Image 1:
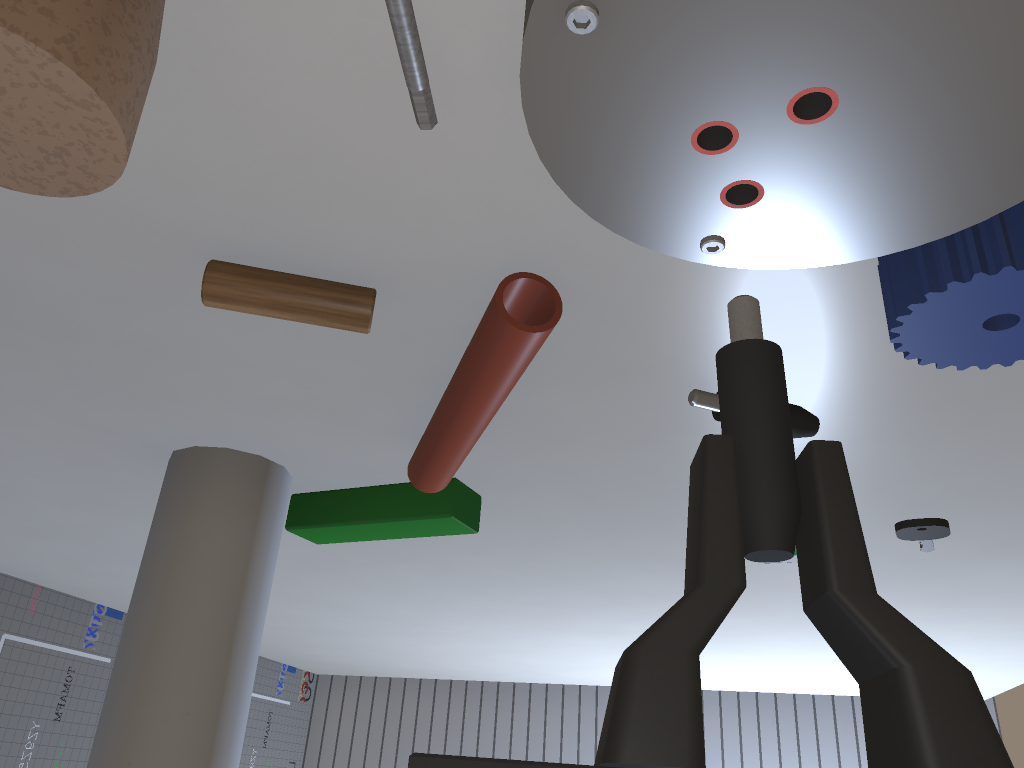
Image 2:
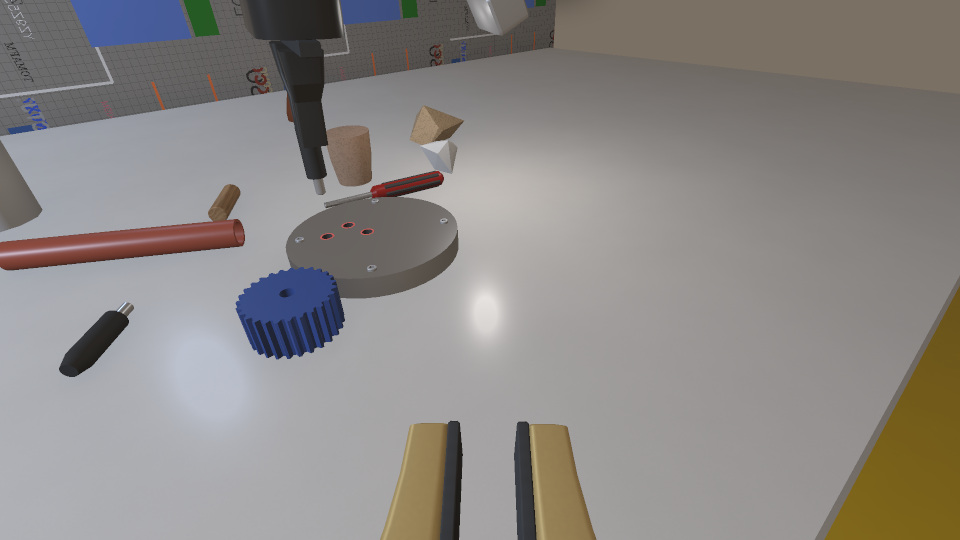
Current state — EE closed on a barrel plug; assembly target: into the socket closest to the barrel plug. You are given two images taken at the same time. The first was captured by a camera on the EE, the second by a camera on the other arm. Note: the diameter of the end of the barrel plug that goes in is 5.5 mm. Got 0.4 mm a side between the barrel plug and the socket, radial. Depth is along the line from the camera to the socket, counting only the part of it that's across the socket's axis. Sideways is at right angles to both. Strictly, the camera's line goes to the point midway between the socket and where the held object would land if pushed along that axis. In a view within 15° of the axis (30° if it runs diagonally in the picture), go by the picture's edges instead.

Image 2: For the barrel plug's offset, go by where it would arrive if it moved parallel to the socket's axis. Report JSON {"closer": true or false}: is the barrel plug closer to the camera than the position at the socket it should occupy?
{"closer": false}

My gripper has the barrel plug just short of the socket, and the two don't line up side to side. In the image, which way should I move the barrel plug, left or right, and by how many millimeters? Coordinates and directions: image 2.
Left, 2.4 mm
